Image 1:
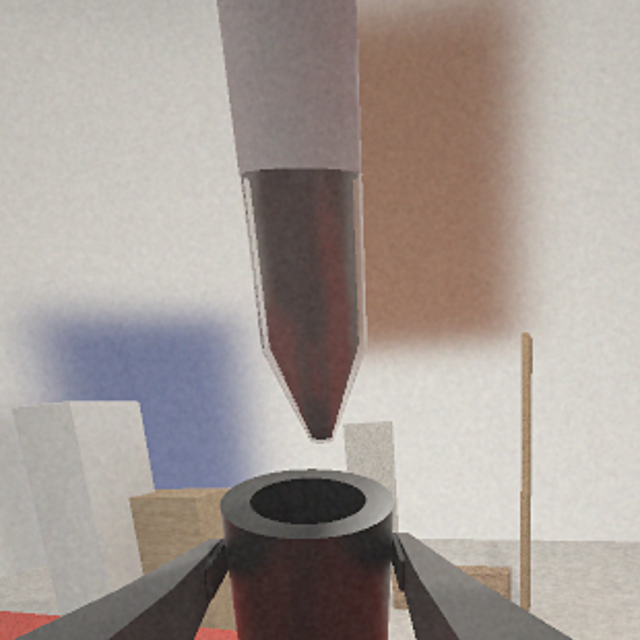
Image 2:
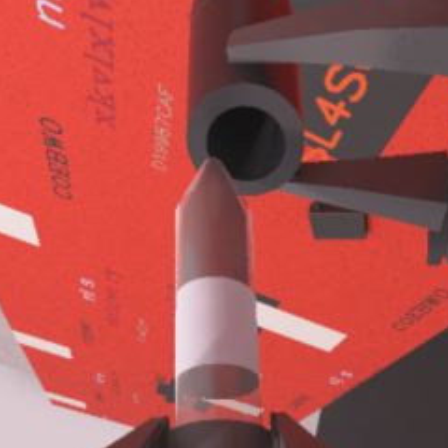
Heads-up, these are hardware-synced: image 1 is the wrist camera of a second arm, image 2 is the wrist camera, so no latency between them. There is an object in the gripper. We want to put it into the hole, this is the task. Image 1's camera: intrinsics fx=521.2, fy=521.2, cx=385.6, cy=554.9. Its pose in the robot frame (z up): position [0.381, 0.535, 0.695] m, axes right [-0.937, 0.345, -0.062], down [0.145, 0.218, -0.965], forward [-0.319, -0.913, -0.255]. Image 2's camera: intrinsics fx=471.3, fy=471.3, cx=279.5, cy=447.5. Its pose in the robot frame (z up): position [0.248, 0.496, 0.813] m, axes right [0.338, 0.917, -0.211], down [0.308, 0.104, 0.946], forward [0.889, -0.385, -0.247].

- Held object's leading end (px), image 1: (321, 439)
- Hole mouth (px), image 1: (308, 499)
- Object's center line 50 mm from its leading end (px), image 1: (302, 193)
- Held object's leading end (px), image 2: (213, 165)
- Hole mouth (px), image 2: (246, 146)
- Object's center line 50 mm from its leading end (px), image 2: (216, 294)
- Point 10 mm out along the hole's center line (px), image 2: (246, 167)
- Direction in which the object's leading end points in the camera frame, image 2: [-0.06, -0.95, 0.30]
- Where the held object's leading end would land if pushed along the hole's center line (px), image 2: (213, 141)
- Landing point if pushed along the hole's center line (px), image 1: (323, 482)
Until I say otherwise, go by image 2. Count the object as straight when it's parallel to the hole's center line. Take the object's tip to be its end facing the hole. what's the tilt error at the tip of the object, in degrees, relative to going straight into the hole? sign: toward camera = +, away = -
+3°
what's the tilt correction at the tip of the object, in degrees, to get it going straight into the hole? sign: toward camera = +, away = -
-3°
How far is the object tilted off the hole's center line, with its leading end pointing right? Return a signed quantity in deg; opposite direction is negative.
-1
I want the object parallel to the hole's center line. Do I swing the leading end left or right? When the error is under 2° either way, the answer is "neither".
neither
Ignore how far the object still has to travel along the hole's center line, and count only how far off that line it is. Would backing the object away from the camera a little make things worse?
No
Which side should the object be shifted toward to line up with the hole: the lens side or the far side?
the far side
